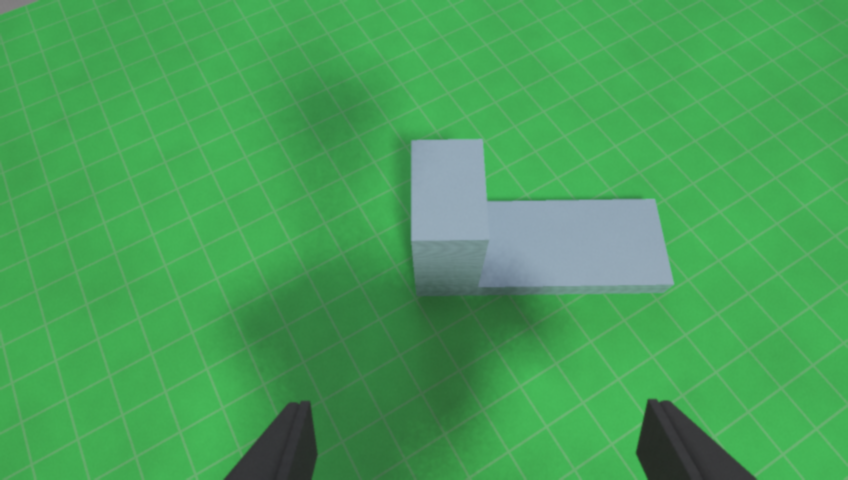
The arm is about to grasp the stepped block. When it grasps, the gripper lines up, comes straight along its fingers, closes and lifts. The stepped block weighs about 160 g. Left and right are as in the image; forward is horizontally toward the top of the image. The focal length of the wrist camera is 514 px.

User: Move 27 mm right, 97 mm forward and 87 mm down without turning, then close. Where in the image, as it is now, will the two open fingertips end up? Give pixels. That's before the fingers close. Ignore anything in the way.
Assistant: [430, 221] and [593, 219]

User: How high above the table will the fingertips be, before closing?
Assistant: 47 mm

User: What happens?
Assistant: A finger hits the stepped block on the way in.

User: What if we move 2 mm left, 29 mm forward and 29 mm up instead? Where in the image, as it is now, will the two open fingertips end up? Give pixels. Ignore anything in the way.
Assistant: [288, 266] and [658, 262]

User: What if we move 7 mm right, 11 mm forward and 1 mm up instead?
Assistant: [345, 377] and [661, 375]

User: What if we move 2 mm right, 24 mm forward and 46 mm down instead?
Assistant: [355, 361] and [582, 359]

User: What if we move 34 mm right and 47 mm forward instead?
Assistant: [455, 240] and [736, 237]

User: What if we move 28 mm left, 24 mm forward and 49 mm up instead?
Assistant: [99, 250] and [553, 246]

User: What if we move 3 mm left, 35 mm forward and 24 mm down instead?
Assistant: [331, 311] and [579, 309]
